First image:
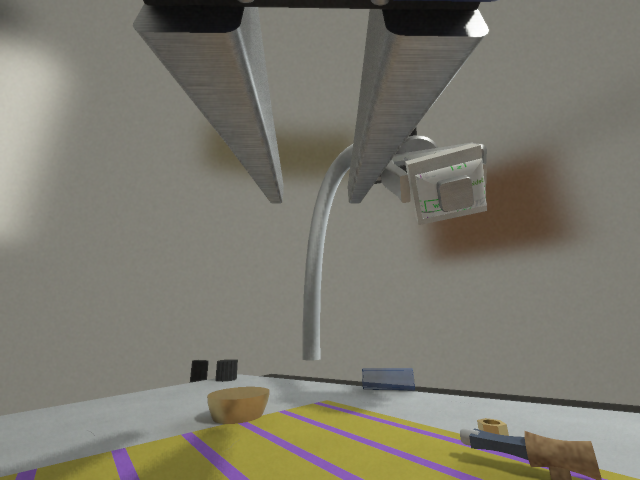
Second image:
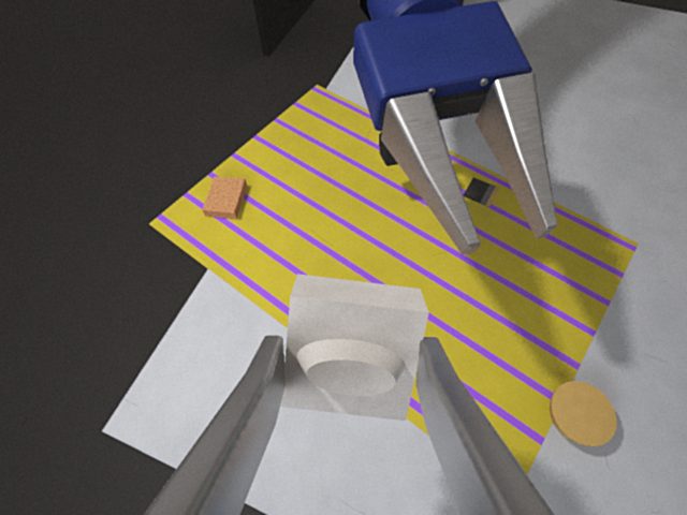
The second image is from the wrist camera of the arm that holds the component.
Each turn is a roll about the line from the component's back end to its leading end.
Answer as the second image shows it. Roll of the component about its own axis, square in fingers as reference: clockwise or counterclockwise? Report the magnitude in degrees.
7° clockwise

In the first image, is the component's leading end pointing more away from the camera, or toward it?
toward
